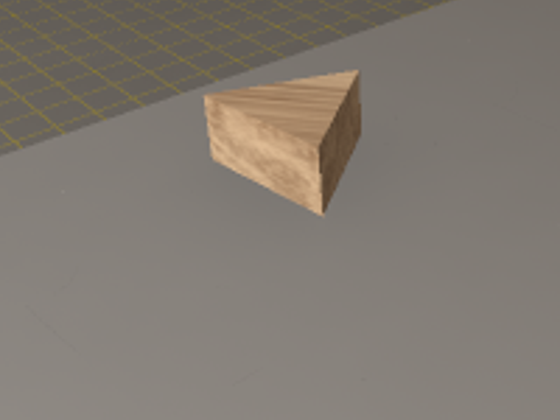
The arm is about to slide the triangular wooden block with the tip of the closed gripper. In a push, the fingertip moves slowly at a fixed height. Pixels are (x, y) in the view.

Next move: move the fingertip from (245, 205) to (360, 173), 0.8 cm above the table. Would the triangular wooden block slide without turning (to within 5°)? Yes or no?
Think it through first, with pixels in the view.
In the view, it goes mostly right.
The center of mass is at (296, 135). Projected to the push's height, it's at (297, 146).
The push's line passes below the center of mass.
Pushing right, below the center of mass, turns it counterclockwise.
Answer: No
